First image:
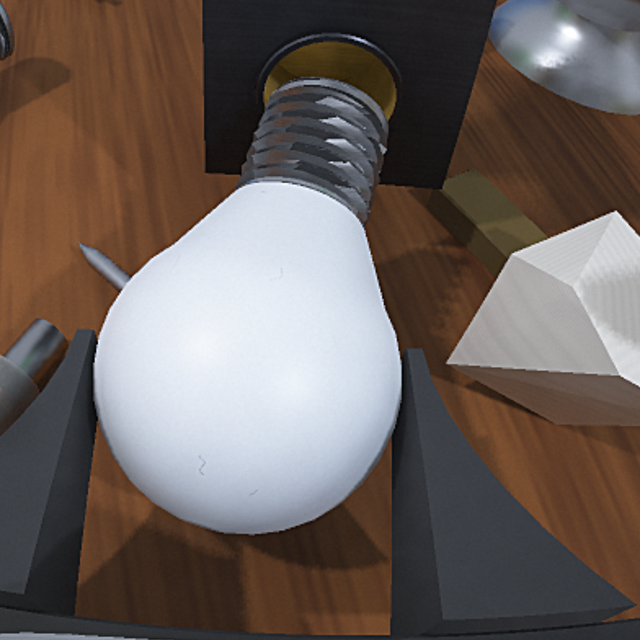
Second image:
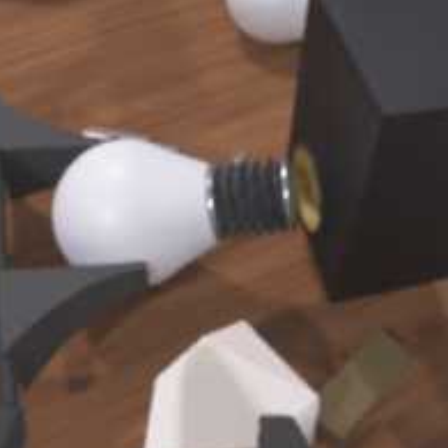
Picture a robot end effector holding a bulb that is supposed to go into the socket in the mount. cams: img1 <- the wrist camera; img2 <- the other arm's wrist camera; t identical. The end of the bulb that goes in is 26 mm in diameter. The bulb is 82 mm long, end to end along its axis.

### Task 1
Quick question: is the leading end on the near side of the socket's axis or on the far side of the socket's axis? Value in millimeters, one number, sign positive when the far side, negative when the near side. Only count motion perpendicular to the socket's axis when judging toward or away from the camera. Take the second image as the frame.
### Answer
+2
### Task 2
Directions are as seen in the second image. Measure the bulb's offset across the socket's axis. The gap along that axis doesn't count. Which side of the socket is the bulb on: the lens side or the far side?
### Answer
the far side
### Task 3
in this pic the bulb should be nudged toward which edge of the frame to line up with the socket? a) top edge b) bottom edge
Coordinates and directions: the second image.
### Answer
a
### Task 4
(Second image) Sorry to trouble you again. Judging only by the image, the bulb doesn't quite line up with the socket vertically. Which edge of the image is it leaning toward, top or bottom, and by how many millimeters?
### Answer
Bottom, 1 mm
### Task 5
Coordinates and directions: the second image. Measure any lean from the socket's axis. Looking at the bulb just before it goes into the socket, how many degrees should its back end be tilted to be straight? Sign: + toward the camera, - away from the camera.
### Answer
+20°
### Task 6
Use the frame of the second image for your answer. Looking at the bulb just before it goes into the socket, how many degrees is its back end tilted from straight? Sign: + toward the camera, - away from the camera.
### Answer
-20°
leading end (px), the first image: (328, 117)
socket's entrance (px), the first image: (330, 98)
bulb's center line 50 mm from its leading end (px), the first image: (259, 343)
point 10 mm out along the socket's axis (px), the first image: (332, 127)
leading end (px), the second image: (292, 193)
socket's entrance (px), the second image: (305, 188)
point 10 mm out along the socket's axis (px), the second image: (276, 193)
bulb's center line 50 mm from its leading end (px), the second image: (146, 212)
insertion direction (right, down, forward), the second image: [0.98, -0.16, 0.14]
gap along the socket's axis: 4 mm
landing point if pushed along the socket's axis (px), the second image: (304, 191)
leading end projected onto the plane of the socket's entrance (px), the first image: (327, 105)
